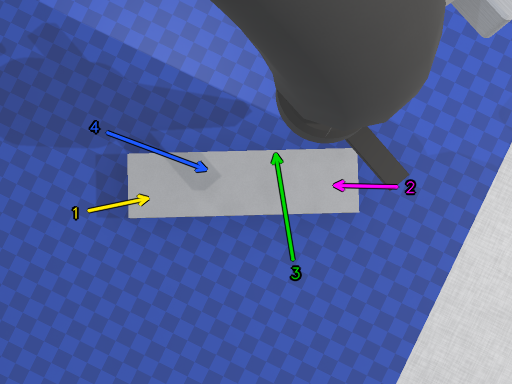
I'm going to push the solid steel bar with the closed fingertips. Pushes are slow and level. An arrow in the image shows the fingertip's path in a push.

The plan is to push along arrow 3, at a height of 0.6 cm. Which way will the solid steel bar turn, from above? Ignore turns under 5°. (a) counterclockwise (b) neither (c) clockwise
a
